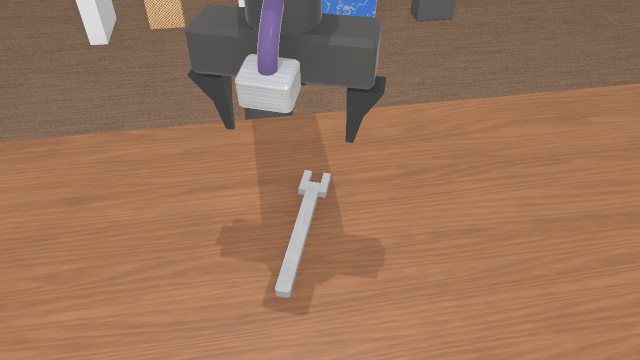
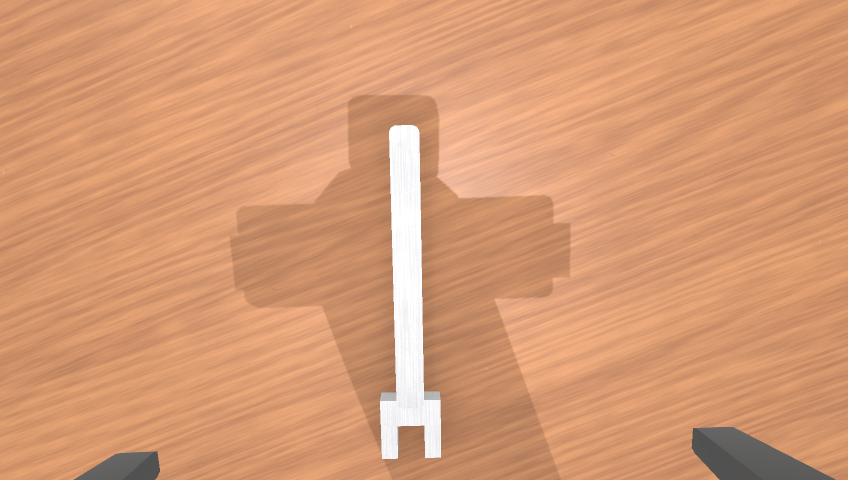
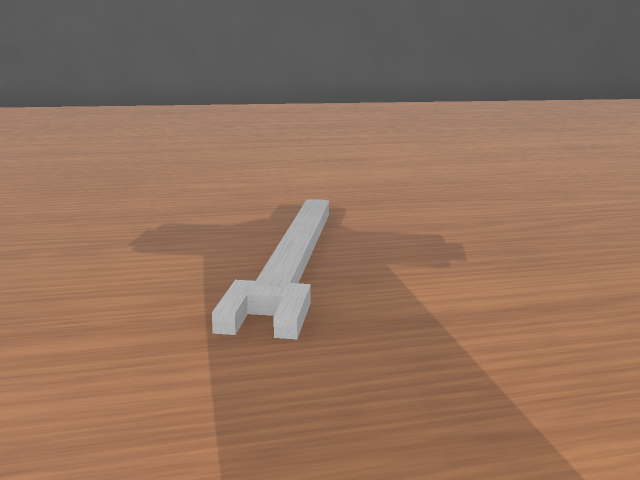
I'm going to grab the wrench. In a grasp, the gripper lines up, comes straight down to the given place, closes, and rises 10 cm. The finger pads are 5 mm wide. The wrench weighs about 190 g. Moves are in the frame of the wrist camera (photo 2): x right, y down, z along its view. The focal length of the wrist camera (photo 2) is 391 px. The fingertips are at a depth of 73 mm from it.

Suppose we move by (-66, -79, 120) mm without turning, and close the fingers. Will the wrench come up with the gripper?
No.

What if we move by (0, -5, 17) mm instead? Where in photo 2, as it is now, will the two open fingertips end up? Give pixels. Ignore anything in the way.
(208, 396) and (643, 377)

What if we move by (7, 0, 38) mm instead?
(275, 385) and (626, 370)
